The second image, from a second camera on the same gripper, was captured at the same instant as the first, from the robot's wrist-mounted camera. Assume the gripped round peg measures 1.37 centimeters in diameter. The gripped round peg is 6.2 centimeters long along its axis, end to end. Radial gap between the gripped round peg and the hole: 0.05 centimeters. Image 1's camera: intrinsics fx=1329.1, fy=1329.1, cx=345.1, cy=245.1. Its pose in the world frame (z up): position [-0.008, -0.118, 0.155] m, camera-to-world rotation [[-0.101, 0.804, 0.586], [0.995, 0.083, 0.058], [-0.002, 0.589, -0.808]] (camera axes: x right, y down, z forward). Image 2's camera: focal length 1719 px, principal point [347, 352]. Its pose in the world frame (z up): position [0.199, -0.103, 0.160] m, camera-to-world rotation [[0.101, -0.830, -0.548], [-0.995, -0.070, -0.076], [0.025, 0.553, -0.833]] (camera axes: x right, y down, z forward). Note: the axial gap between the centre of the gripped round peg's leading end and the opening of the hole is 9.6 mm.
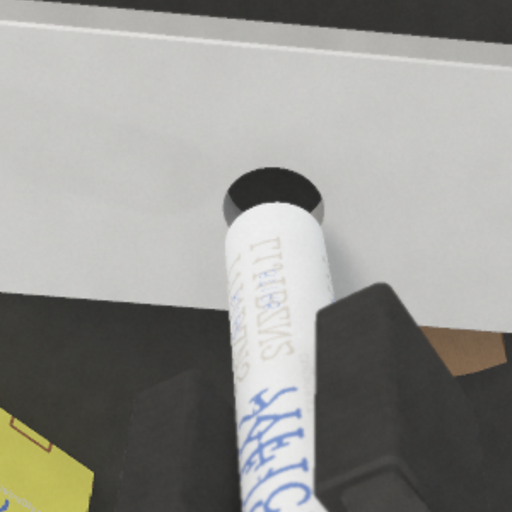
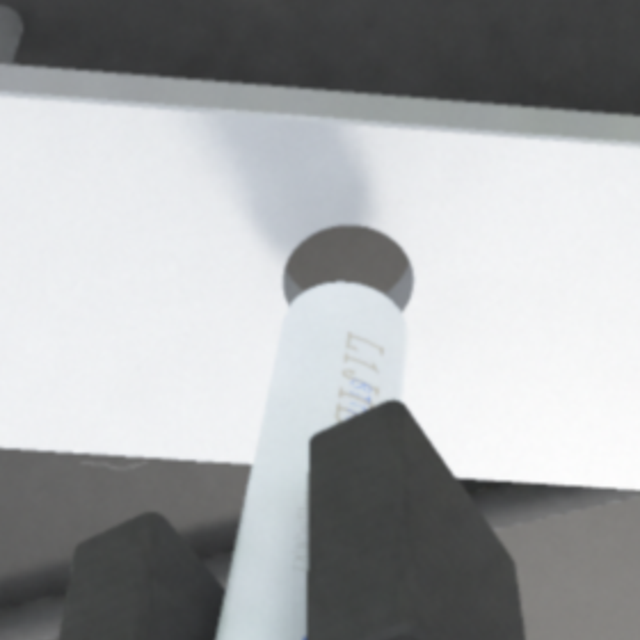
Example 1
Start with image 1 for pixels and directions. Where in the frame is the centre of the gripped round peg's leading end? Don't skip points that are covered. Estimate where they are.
[274, 244]
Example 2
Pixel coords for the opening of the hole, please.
[273, 209]
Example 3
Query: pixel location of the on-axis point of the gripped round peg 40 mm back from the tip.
[298, 438]
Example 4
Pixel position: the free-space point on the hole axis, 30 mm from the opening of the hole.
[262, 345]
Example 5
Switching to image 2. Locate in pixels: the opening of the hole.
[348, 282]
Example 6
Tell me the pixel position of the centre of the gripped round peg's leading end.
[345, 336]
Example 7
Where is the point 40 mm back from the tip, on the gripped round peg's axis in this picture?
[303, 602]
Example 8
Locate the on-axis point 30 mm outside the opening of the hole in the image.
[356, 445]
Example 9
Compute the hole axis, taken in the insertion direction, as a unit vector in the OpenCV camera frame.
[-0.03, -0.55, 0.83]
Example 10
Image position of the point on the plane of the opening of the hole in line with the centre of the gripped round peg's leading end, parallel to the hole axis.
[343, 288]
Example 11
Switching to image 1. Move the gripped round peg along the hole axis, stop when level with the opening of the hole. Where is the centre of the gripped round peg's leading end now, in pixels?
[277, 205]
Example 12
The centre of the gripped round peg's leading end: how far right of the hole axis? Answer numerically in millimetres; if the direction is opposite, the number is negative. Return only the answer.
1
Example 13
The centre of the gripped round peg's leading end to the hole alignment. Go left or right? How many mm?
Left, 1 mm
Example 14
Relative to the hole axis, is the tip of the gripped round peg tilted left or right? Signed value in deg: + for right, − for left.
-6
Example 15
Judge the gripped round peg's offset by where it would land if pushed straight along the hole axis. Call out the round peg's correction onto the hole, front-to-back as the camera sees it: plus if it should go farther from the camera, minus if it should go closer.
+1 mm
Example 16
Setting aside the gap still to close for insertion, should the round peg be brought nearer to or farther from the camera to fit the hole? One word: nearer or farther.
farther
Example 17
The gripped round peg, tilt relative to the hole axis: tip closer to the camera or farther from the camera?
Farther
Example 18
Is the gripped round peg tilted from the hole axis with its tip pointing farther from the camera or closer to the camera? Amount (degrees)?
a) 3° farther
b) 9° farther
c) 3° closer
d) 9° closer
a
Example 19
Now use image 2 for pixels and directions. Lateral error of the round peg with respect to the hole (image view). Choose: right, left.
Left
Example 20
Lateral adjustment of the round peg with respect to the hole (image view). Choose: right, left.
Right
